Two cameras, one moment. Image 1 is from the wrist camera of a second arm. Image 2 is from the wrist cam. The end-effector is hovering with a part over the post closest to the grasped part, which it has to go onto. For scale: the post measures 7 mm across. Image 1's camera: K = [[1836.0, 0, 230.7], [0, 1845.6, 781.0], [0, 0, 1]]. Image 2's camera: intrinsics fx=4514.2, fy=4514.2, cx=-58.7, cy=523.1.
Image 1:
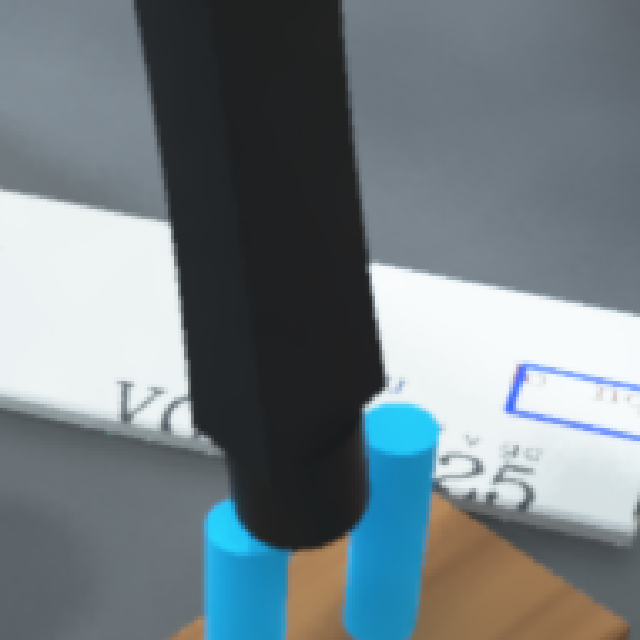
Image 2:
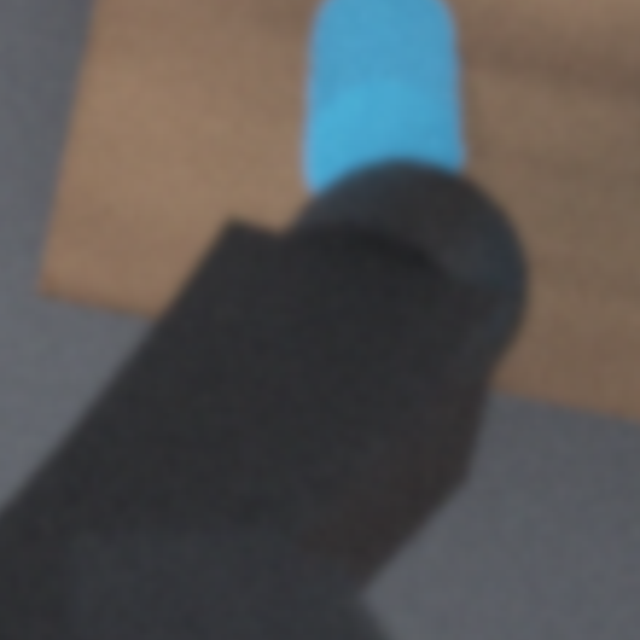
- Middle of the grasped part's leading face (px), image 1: (301, 496)
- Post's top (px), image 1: (248, 525)
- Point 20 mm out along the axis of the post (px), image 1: (253, 322)
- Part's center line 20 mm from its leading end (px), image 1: (279, 324)
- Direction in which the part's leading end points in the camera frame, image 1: [0.11, 0.47, 0.88]
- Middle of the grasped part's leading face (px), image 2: (408, 277)
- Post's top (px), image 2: (382, 158)
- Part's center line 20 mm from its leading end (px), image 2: (294, 414)
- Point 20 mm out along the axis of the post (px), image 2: (382, 280)
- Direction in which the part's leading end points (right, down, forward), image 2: [0.32, -0.32, 0.89]
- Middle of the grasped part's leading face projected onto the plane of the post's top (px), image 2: (407, 250)
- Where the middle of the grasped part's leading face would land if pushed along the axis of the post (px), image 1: (298, 538)

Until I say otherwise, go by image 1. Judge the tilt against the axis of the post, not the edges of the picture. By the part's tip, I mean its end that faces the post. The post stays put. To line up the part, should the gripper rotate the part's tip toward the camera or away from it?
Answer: Rotate the tip 12° toward the camera.

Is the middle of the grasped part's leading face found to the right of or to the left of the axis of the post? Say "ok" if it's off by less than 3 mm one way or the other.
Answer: Right

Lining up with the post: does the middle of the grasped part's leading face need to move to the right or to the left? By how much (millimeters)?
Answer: 4.2 mm left

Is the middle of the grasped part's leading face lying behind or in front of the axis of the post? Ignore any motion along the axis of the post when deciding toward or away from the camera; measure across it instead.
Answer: In front

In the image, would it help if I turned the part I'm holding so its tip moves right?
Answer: No

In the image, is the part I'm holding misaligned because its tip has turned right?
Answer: Yes
